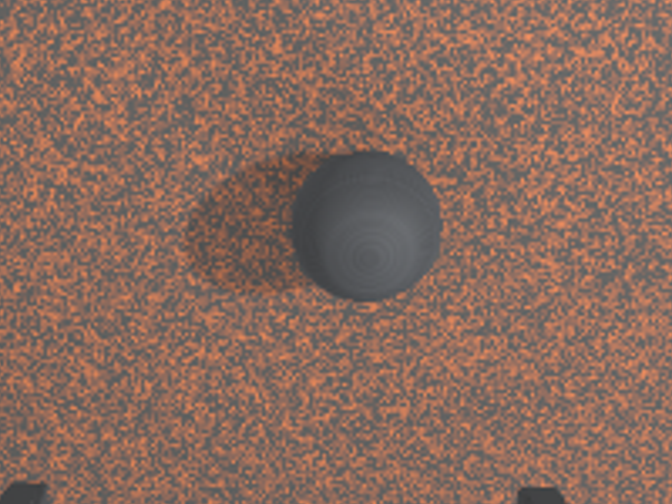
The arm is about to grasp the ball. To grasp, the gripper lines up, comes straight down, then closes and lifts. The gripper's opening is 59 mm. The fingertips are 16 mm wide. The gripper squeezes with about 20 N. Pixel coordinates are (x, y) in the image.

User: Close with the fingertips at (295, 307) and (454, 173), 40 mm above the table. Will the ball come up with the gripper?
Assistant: No
